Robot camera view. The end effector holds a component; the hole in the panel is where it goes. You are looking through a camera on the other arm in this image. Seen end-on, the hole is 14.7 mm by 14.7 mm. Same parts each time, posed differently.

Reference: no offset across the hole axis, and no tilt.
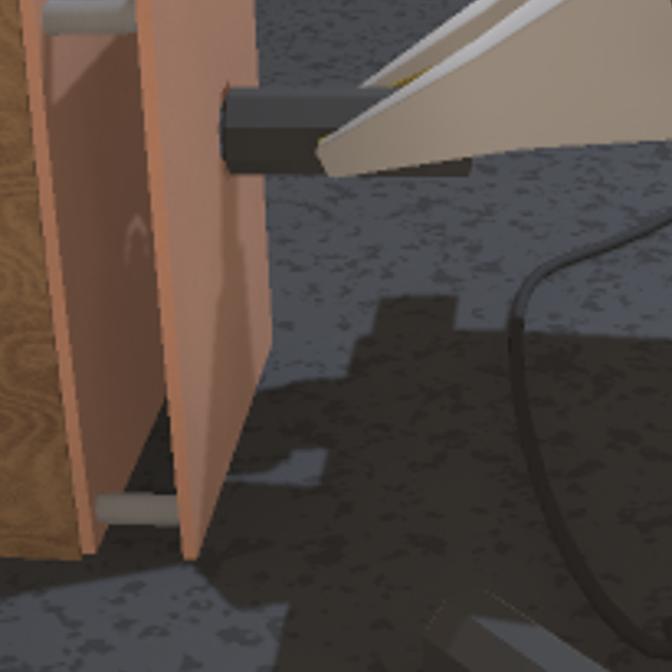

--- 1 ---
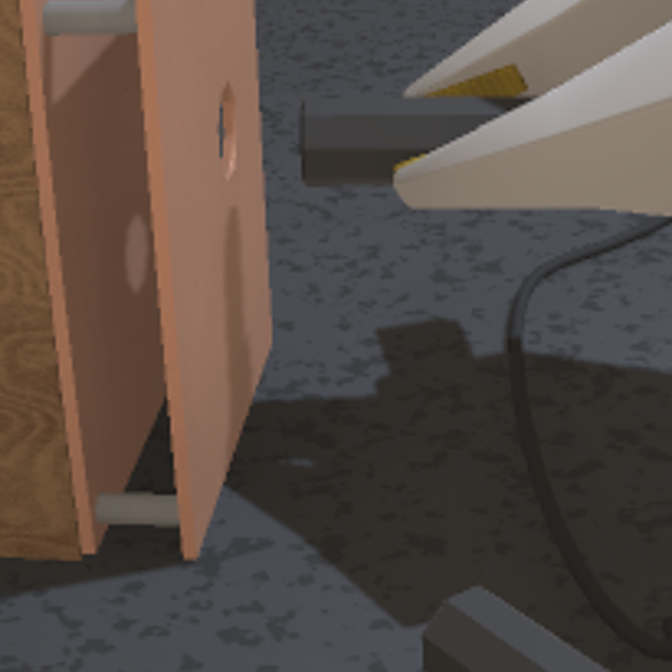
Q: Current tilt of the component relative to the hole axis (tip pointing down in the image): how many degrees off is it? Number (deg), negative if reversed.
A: 1

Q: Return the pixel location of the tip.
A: [302, 142]

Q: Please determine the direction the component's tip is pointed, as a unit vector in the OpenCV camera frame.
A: [-1.00, 0.01, -0.01]

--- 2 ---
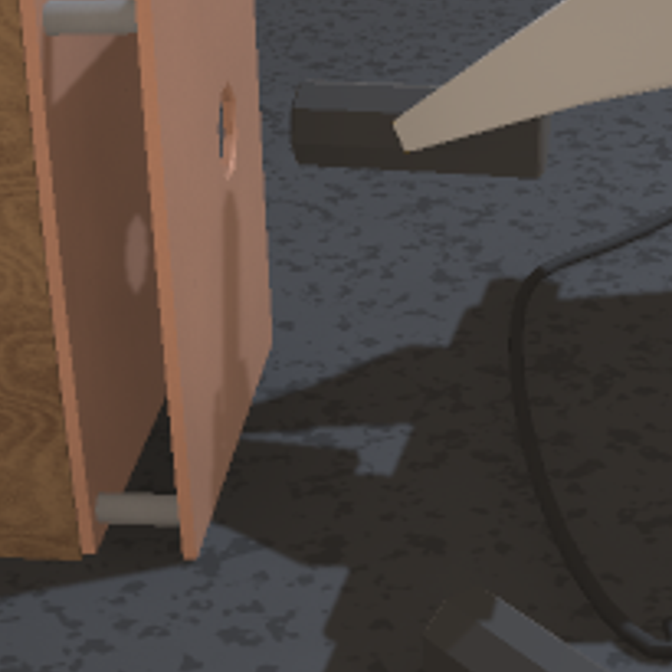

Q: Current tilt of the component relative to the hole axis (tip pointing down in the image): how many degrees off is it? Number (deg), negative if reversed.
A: -3

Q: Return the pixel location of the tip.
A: [301, 122]

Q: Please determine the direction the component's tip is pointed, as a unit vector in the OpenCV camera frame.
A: [-0.97, -0.08, 0.23]

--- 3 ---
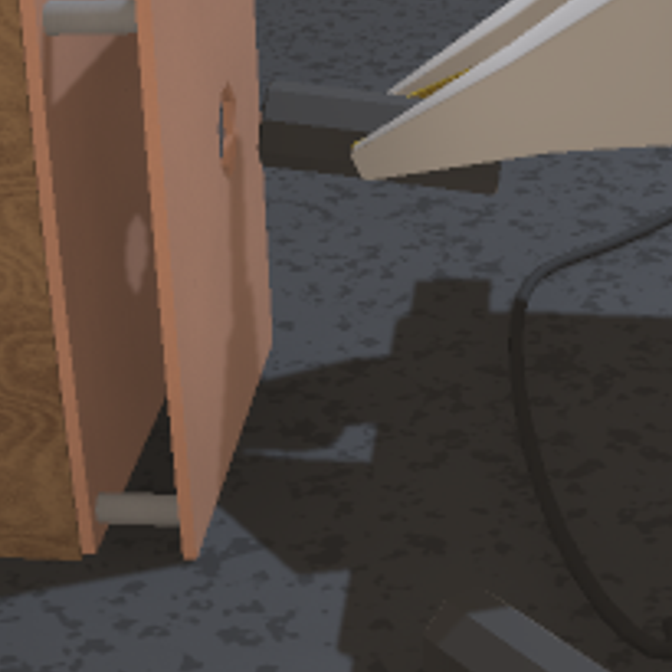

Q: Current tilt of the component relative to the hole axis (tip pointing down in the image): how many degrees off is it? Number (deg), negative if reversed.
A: -7

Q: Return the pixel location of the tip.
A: [265, 122]

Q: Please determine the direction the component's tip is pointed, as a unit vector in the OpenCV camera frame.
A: [-0.99, -0.13, 0.05]

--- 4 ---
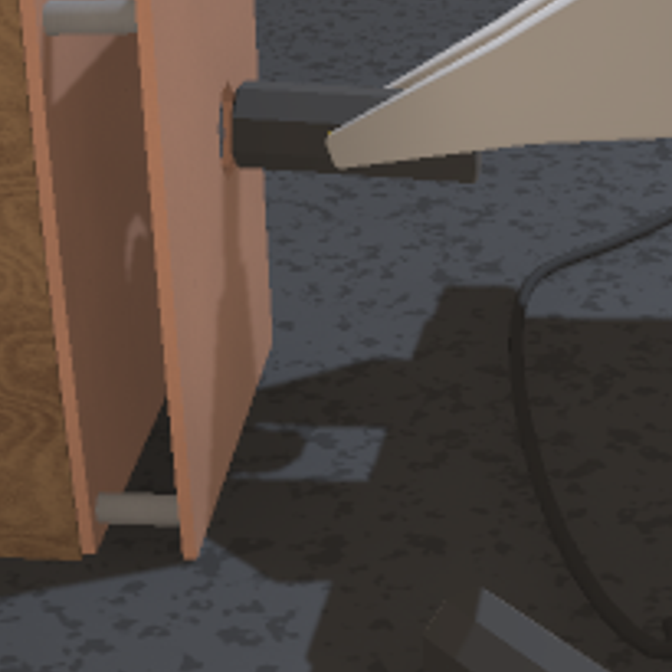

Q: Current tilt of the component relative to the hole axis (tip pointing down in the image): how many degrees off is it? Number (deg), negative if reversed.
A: -3

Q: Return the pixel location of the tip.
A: [238, 123]

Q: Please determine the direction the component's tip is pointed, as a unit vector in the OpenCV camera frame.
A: [-0.99, -0.08, 0.12]

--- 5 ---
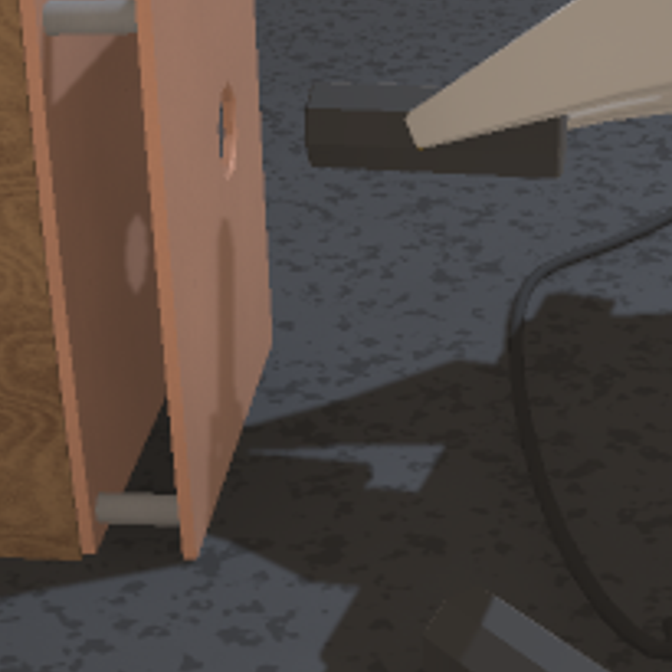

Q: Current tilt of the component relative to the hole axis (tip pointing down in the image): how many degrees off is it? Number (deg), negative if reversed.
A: -2

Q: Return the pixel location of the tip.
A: [314, 123]

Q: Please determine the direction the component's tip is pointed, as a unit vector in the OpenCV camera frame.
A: [-0.98, -0.07, 0.21]

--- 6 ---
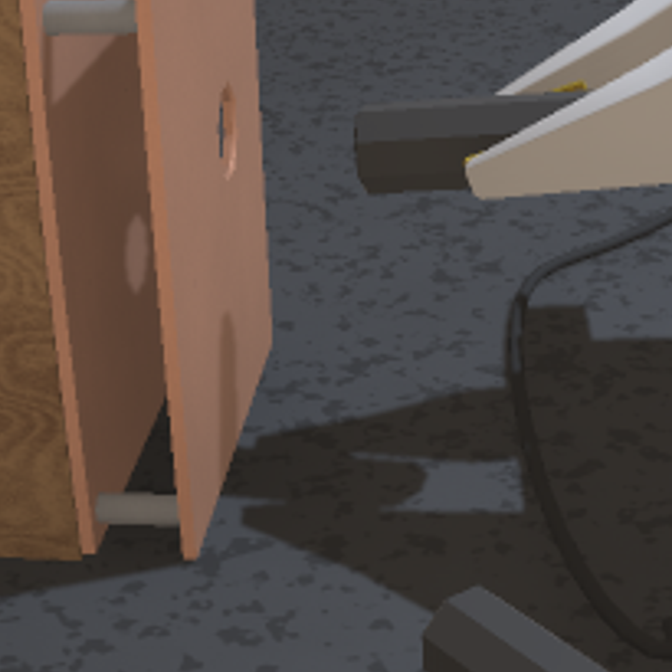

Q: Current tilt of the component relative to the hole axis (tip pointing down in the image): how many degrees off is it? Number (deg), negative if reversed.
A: 4

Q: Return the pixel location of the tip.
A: [363, 149]

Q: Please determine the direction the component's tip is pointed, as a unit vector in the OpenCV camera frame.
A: [-0.97, 0.03, 0.23]

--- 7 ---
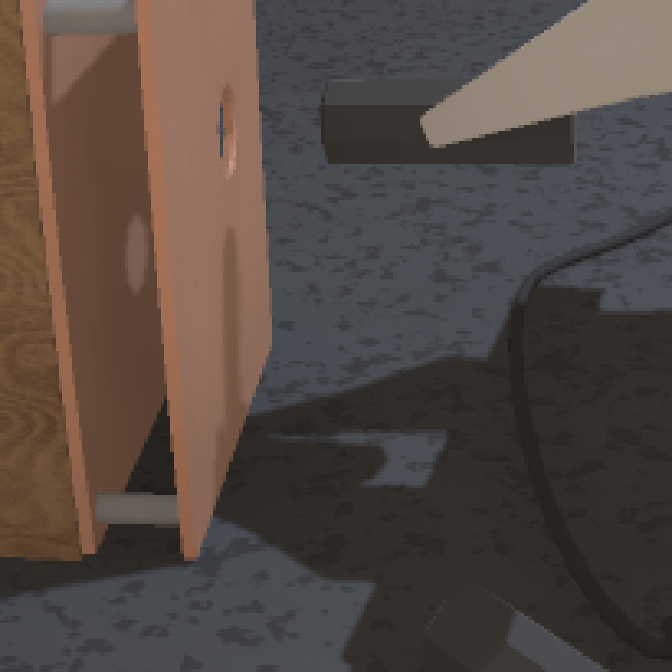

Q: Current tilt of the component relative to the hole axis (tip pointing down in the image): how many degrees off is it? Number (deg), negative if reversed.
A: 0

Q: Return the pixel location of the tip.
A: [328, 121]

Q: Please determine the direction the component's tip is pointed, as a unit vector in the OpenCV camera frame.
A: [-0.98, -0.03, 0.18]
